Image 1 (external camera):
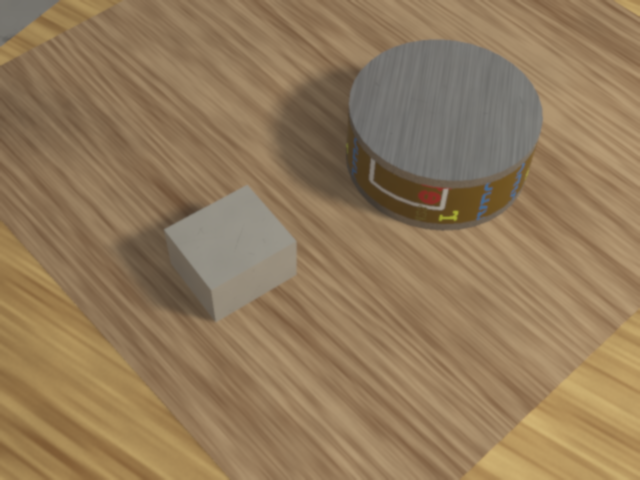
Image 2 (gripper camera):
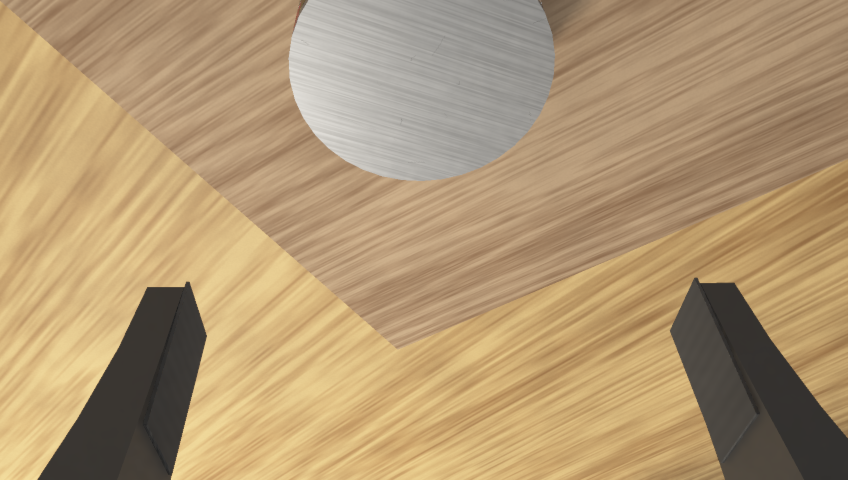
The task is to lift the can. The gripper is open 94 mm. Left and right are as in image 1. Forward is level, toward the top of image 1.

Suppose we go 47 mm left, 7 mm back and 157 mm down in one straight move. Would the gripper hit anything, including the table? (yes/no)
yes
